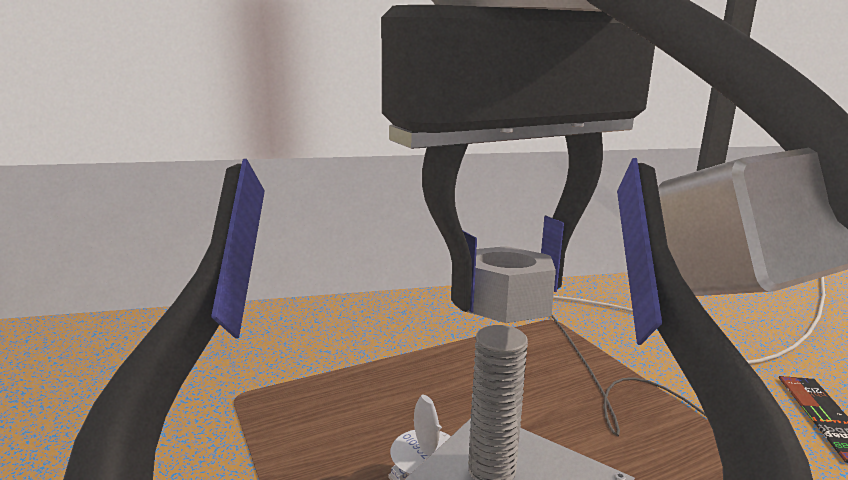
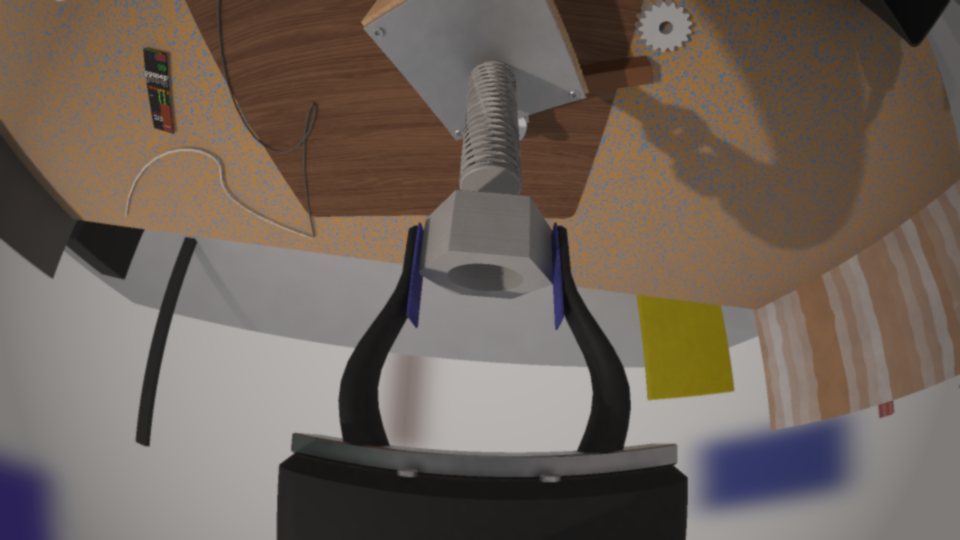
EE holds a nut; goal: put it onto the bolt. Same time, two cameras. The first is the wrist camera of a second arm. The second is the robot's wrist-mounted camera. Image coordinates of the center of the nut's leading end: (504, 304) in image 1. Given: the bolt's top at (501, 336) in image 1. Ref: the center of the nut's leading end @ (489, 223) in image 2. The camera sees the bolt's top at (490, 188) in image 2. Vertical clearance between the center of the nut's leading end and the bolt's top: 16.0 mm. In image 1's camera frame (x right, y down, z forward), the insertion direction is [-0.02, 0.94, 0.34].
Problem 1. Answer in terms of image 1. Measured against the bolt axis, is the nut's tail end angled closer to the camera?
No
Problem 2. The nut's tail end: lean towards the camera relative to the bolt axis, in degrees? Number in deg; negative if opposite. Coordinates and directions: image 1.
-5
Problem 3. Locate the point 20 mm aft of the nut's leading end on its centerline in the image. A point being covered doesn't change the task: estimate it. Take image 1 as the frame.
(507, 260)
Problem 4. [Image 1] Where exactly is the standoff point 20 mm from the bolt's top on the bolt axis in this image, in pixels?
(504, 295)
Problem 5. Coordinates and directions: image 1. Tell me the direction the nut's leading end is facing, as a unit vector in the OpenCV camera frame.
[-0.03, 0.97, 0.26]
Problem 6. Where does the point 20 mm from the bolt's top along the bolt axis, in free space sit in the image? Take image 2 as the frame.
(489, 233)
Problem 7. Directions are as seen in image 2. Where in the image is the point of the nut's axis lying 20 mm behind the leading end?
(485, 277)
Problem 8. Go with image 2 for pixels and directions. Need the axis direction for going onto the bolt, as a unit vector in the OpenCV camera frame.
[0.03, -0.90, 0.44]
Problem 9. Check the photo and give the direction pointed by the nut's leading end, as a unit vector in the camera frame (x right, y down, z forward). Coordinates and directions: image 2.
[0.08, -0.92, 0.37]
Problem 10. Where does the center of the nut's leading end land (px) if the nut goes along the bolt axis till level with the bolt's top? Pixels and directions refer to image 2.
(490, 188)
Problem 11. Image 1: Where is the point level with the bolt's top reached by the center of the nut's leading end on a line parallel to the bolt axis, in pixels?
(502, 336)
